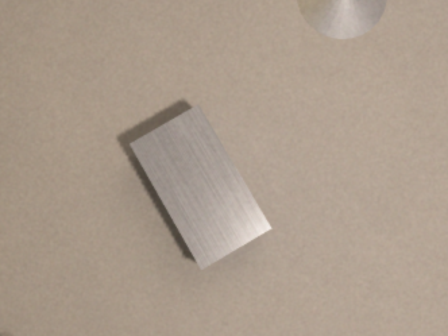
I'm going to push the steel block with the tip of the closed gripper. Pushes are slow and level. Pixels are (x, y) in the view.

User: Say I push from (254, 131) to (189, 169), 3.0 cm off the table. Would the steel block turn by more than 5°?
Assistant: Yes

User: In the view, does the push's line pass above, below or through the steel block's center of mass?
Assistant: Above it

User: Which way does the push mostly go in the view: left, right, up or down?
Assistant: left
